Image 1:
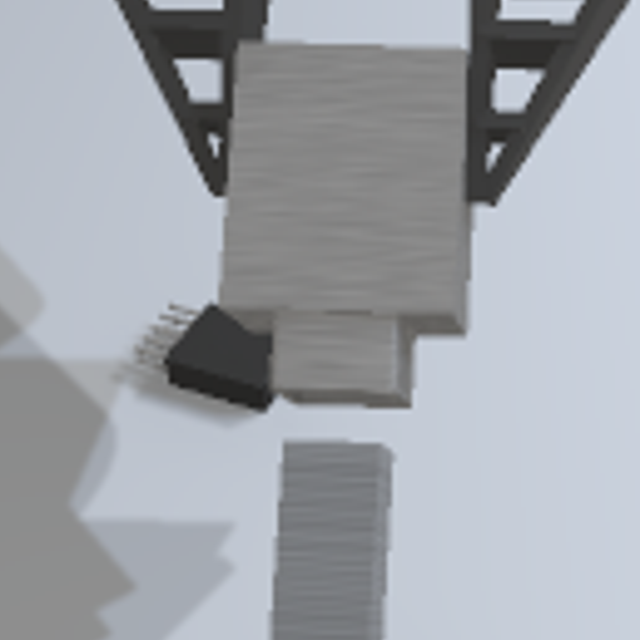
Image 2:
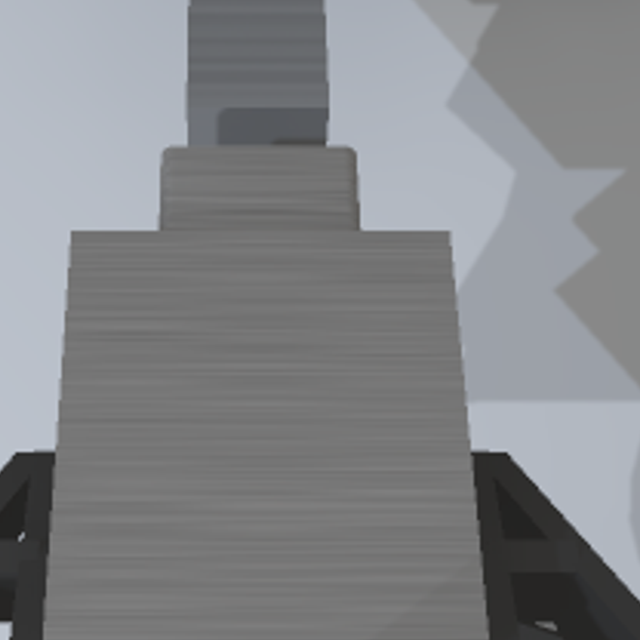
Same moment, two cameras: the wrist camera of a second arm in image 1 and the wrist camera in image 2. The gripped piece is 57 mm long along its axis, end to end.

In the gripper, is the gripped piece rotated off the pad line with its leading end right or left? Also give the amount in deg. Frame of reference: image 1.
0.0 degrees

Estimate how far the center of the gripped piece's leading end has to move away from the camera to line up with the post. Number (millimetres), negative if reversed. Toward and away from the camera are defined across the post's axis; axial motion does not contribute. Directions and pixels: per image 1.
0.0

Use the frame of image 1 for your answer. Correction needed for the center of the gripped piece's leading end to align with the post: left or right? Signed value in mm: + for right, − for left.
0.0
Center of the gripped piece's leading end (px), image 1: x=342, y=399
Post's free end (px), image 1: x=339, y=446
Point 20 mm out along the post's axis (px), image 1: x=347, y=326
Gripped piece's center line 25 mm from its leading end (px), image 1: x=351, y=251
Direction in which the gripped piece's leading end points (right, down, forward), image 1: [-0.03, 0.98, -0.17]
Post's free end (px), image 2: x=256, y=158
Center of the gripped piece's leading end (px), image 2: x=257, y=211
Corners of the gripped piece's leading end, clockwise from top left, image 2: x=160, y=143, x=357, y=143, x=344, y=271, x=167, y=271
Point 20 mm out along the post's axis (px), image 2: x=258, y=299
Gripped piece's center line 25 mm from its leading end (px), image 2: x=259, y=399
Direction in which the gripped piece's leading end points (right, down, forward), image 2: [0.00, -0.87, 0.49]
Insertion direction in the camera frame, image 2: [0.00, -0.87, 0.49]
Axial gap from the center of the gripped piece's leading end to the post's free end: 7.8 mm
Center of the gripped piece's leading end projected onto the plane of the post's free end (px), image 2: x=256, y=158
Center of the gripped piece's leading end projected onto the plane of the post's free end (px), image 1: x=339, y=446
